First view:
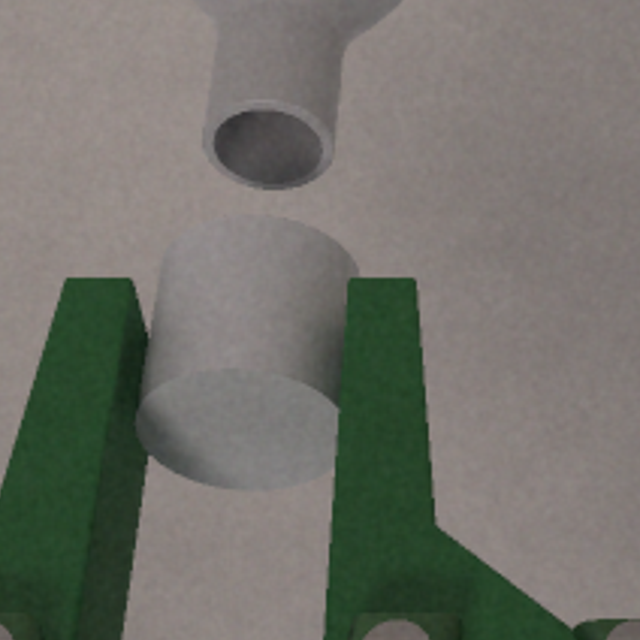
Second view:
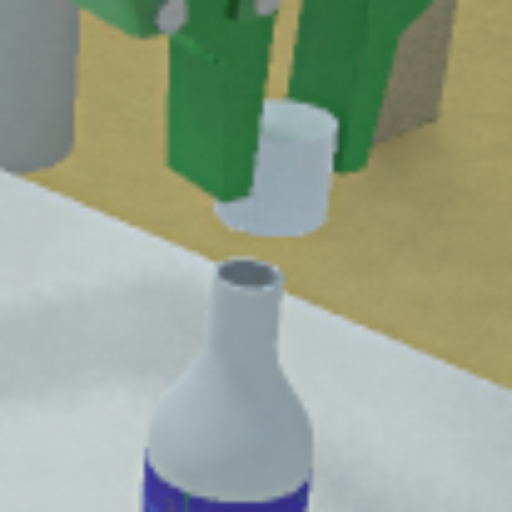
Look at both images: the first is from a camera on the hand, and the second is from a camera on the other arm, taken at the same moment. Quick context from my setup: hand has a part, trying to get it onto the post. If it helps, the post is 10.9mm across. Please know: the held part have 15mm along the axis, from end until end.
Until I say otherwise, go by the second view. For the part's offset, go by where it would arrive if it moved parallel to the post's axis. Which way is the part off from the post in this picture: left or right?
right

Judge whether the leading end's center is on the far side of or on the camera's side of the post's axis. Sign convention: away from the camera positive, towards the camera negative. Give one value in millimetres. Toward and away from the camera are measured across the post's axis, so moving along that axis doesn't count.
-2.2

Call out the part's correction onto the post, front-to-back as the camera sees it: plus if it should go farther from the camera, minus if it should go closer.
+2.2 mm

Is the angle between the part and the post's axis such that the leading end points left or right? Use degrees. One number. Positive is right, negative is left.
0.0

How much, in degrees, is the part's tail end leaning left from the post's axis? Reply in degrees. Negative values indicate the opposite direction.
0.0

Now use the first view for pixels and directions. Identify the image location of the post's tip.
(267, 147)

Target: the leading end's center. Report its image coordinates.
(261, 277)

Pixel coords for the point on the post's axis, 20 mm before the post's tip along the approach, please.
(243, 342)

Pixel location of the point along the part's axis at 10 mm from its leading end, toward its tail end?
(249, 379)

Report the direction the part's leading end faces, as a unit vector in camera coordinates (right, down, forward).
[0.00, -0.75, 0.66]

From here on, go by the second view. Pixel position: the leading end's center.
(269, 214)

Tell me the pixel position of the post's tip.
(247, 274)

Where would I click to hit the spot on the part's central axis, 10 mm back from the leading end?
(276, 151)

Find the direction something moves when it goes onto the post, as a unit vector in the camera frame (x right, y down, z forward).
[0.01, 0.88, 0.48]

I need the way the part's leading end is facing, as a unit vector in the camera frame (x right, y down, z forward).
[0.01, 0.88, 0.48]

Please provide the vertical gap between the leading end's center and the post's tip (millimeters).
11.2 mm

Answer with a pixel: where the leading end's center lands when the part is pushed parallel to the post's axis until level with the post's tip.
(262, 282)

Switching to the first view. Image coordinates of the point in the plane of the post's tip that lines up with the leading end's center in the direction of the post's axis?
(273, 173)

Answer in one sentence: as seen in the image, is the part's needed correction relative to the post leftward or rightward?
Its needed correction is leftward.
